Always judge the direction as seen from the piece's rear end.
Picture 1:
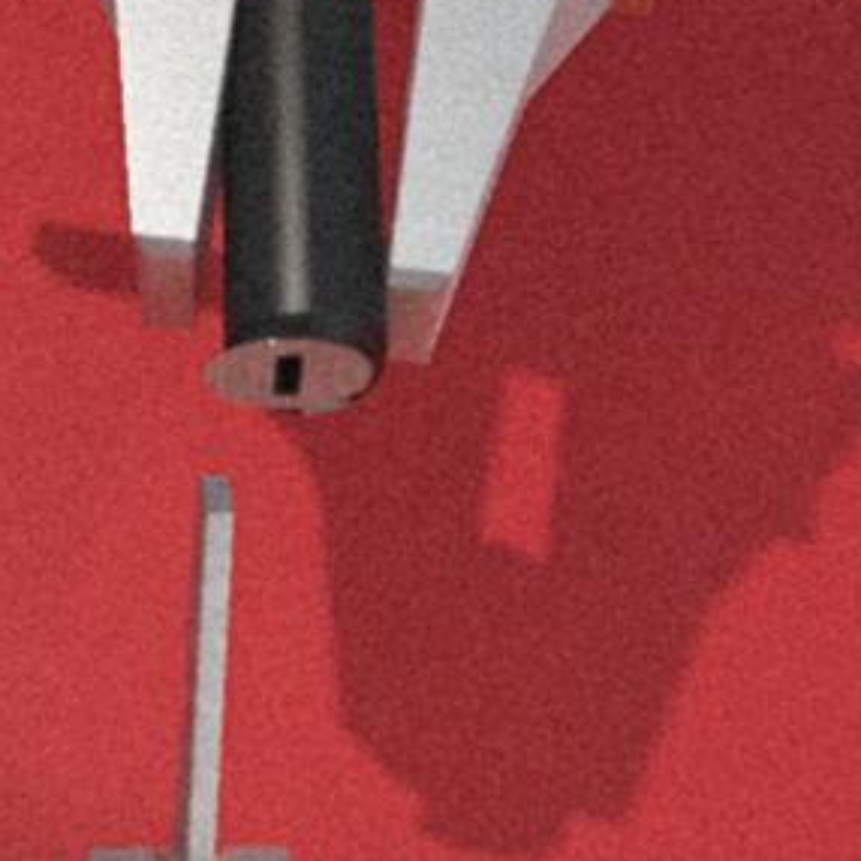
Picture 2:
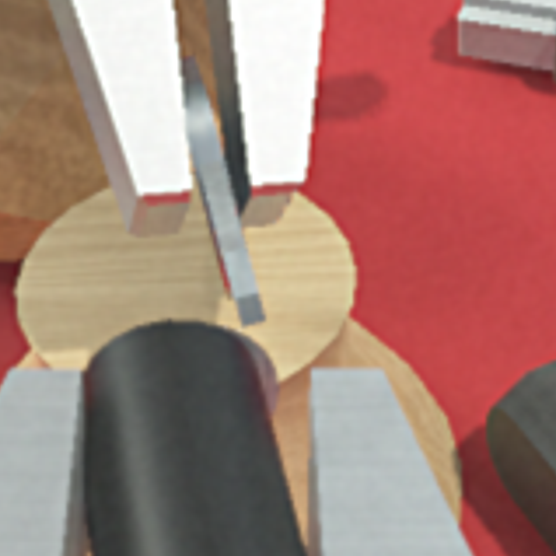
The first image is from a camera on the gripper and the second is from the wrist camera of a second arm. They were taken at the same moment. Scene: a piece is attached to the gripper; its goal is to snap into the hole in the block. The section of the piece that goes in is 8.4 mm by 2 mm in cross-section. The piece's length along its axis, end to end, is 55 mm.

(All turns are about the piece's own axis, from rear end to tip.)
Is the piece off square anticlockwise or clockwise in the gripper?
Clockwise
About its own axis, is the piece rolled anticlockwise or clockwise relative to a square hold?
Clockwise
